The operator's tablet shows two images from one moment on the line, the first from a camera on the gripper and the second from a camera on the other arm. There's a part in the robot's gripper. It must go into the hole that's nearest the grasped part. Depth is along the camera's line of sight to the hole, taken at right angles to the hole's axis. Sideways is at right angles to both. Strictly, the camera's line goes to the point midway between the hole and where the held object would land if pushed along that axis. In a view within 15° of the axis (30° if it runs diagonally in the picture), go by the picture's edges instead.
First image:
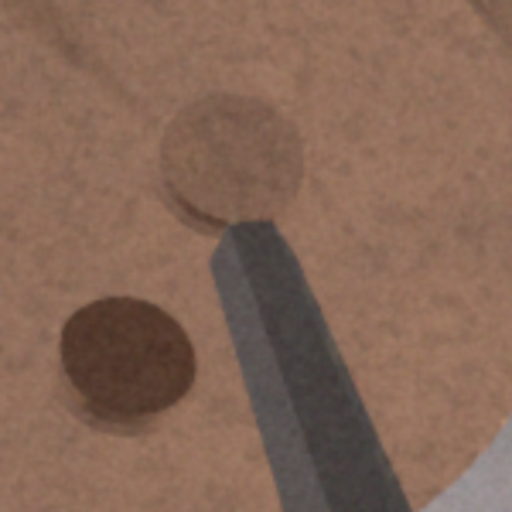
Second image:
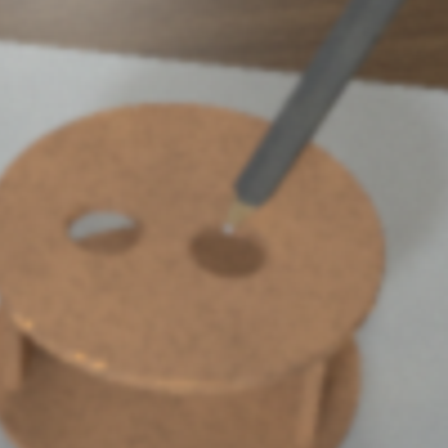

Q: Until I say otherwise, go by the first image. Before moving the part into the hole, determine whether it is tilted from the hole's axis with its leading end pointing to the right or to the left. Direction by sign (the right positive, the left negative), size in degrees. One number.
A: -10
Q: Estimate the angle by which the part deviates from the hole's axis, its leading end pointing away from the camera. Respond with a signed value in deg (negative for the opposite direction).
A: 17
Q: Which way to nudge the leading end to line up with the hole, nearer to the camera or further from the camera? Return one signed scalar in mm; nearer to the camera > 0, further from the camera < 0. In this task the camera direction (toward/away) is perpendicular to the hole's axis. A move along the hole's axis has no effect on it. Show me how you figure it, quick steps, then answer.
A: The first image: leading end at [236, 217], hole at [229, 165]
The second image: leading end at [225, 232], hole at [230, 249]
Let g be the gap along the axis, d the offset away from the first image's camera, and s the offset to the right in the first image
s ≈ 2.8 mm
In the first image it looks 3.9 mm out along the axis: 0.44 g + 0.9 d - 0.01 s = 3.9
In the second image it looks 3.0 mm out along the axis: 0.72 g + 0.05 d - 0.69 s = 3.0
Solving: g = 6.8 mm, d = 1.1 mm
=> 1.1
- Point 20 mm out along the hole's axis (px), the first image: [180, 257]
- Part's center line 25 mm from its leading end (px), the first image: [264, 292]
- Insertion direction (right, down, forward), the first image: [0.03, -0.29, 0.96]
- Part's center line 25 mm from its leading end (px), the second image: [273, 159]
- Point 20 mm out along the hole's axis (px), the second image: [239, 169]
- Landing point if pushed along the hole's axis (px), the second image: [222, 258]
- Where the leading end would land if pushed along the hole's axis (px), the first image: [251, 188]
